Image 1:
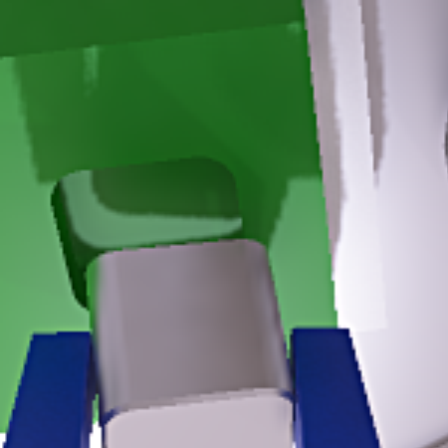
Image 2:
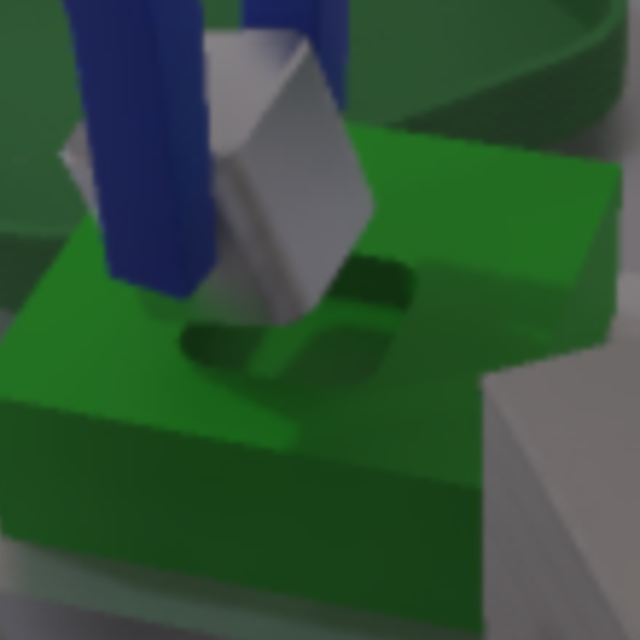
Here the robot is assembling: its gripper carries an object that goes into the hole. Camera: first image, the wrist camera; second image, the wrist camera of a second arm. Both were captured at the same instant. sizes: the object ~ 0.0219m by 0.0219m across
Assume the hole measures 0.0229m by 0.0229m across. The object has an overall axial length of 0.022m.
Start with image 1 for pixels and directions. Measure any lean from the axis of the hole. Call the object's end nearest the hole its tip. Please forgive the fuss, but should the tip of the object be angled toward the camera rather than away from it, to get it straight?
No
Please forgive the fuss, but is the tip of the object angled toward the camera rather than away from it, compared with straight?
Yes
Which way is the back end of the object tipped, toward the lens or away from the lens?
Away from the lens
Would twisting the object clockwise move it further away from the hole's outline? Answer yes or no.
Yes
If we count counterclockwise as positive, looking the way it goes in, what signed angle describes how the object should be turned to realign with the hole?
7°
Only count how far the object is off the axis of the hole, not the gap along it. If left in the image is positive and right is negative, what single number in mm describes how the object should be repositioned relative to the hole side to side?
+3 mm
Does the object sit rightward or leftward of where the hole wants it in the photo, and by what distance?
Rightward, 3 mm
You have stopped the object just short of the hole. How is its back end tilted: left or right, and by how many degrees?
Right, 7°
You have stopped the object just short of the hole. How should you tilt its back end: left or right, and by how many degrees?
Left, 7°
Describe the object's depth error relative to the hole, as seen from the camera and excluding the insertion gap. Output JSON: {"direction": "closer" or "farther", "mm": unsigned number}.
{"direction": "farther", "mm": 2}
